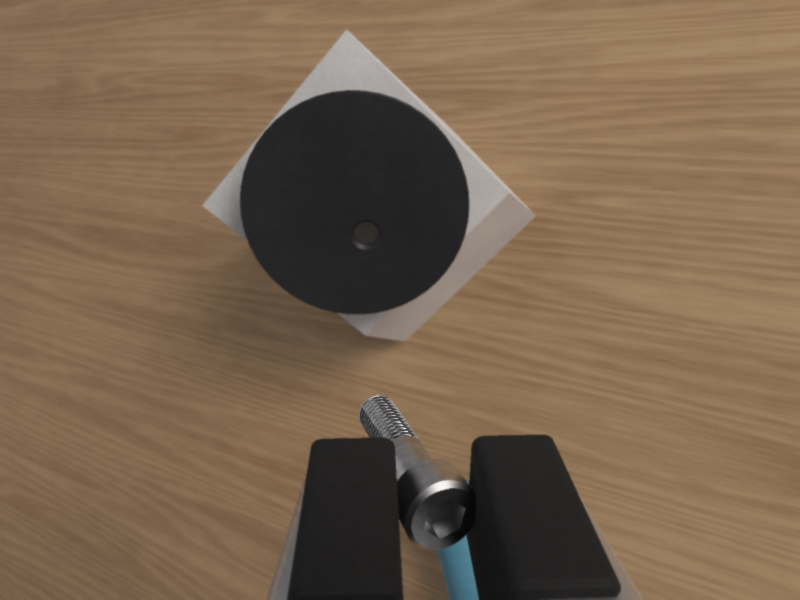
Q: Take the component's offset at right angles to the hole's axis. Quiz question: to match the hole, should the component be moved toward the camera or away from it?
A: Away from it

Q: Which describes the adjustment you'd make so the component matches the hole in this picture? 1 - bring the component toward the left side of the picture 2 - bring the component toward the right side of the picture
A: 1

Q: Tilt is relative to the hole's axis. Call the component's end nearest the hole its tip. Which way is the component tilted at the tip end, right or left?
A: Left

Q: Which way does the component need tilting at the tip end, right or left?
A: Right

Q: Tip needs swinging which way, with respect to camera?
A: Toward the camera.

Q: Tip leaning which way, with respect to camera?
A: Away from the camera.

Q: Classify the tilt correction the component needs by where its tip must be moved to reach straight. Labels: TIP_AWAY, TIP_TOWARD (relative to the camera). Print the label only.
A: TIP_TOWARD
